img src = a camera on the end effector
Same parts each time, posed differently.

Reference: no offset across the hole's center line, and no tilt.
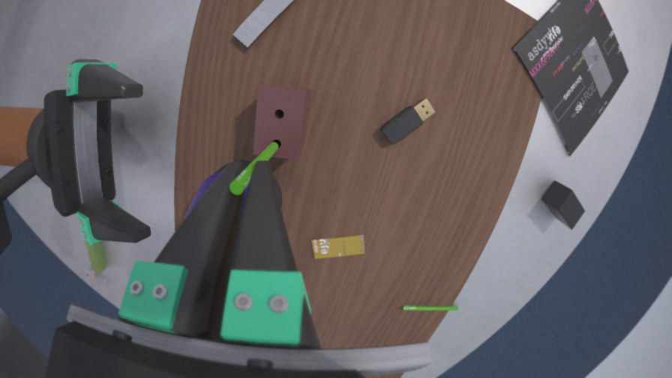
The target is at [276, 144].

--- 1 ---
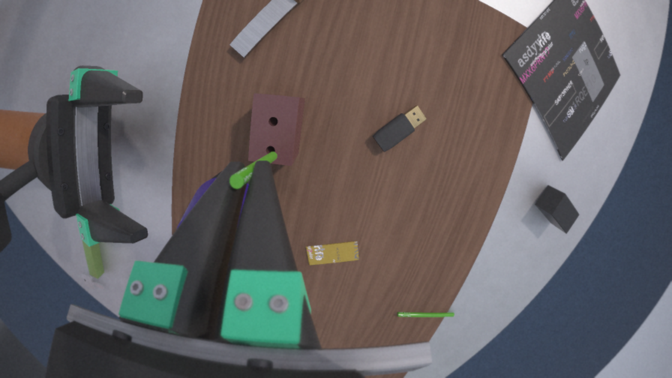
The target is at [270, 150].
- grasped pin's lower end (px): [272, 156]

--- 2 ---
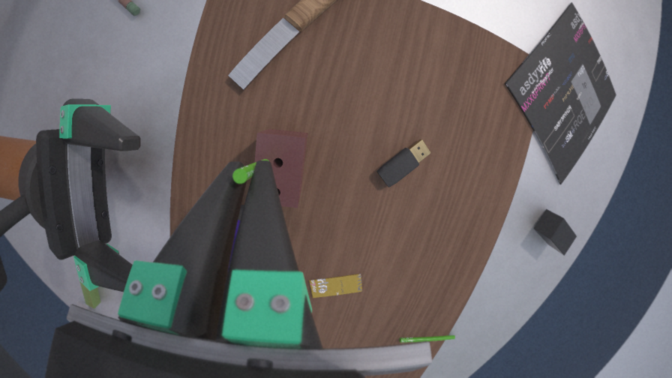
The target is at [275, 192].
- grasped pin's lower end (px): [265, 163]

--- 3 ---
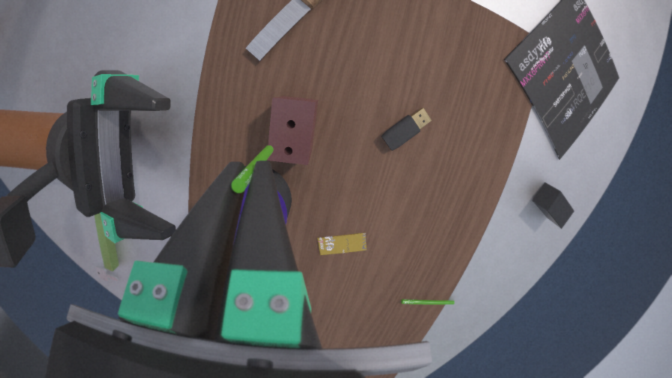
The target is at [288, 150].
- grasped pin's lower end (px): [269, 149]

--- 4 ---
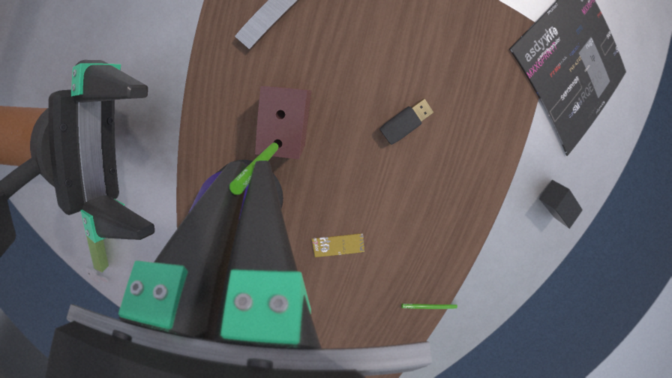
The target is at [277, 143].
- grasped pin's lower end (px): [274, 147]

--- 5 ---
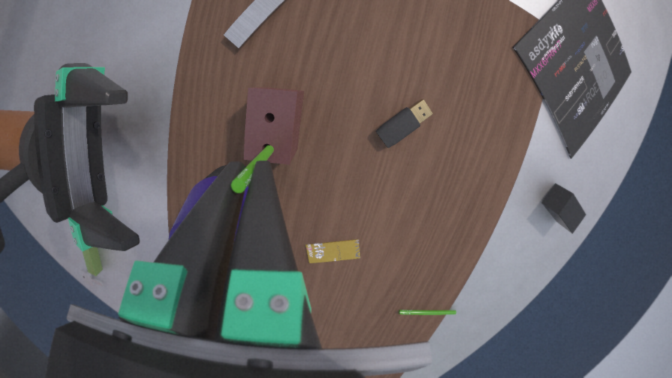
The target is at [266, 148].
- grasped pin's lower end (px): [269, 149]

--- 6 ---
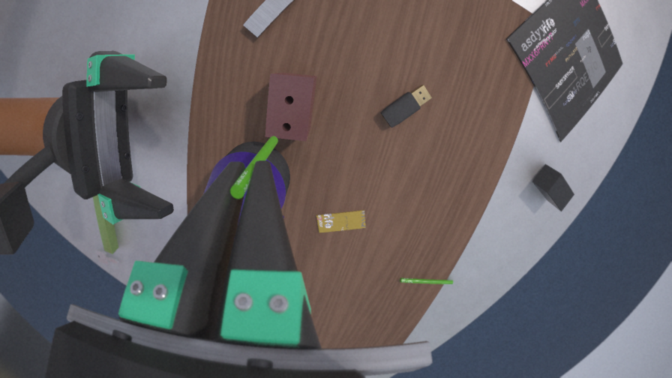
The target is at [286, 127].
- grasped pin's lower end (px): [273, 140]

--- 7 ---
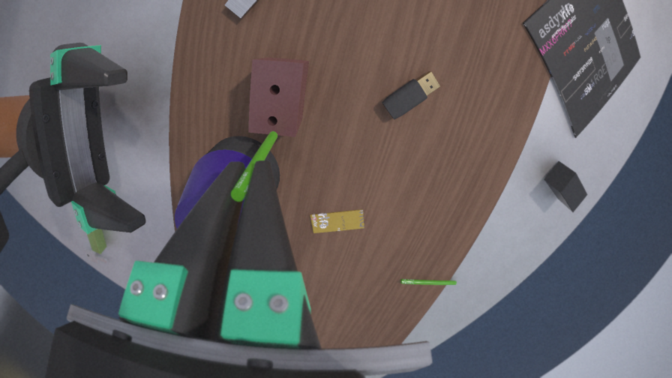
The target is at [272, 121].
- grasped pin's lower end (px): [273, 135]
